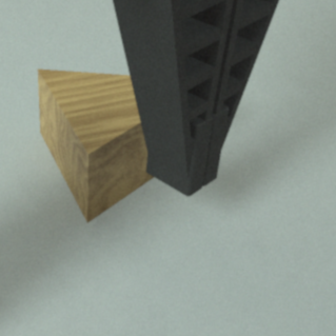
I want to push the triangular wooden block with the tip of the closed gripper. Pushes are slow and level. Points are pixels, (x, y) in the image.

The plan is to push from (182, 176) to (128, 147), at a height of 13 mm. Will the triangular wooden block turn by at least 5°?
No
